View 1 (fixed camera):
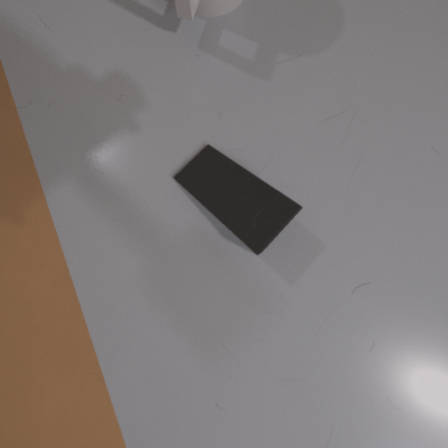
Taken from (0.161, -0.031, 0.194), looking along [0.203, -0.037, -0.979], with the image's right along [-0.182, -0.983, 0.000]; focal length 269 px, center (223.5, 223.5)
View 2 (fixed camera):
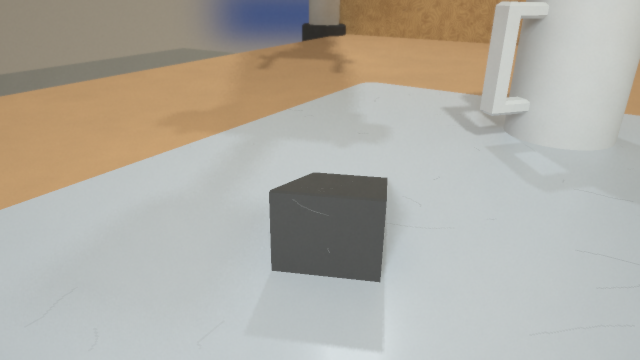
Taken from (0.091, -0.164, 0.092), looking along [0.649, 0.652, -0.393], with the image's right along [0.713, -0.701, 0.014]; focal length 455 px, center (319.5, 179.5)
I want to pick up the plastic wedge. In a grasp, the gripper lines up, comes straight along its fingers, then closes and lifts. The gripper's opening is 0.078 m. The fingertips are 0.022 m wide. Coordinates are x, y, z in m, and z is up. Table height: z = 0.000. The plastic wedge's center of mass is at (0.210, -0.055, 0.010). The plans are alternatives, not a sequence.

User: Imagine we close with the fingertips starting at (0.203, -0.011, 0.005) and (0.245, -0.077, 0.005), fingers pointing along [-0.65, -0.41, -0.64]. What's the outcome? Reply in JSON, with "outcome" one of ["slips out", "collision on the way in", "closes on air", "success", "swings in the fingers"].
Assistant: {"outcome": "collision on the way in"}

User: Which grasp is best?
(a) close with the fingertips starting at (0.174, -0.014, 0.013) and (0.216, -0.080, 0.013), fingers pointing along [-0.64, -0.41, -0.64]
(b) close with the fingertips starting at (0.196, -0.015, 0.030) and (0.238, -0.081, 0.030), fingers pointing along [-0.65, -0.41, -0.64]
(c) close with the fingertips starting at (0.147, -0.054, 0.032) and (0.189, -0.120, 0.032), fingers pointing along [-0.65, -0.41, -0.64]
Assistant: (a)

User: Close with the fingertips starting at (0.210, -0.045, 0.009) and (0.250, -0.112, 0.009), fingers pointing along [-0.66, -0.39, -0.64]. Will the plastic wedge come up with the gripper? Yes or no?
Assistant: No

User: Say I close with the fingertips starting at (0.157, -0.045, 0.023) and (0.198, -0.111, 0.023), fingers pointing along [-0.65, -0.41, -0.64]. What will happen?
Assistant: It's held firmly, and lifts cleanly.

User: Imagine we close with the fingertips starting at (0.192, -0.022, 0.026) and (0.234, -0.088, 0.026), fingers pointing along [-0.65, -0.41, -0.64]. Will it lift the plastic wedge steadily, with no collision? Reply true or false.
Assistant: false

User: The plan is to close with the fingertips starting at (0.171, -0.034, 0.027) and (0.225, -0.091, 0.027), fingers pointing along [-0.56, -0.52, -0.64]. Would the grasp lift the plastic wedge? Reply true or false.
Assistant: true

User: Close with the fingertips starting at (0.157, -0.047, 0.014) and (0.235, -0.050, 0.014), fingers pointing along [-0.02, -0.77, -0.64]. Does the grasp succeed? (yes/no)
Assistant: no
